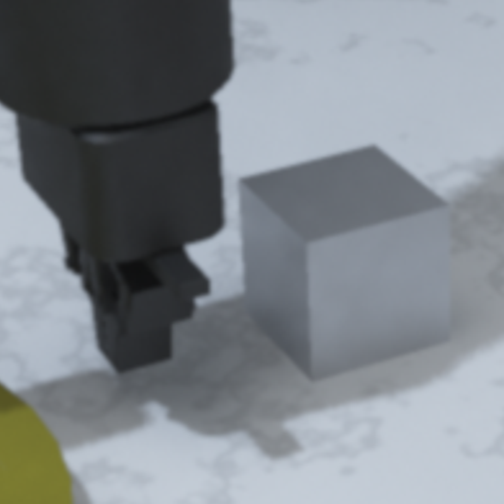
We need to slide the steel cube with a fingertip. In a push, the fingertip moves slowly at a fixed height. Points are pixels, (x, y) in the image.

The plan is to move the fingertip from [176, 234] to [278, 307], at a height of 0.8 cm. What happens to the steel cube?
It slides, and turns counterclockwise by about 50° (seen from above).
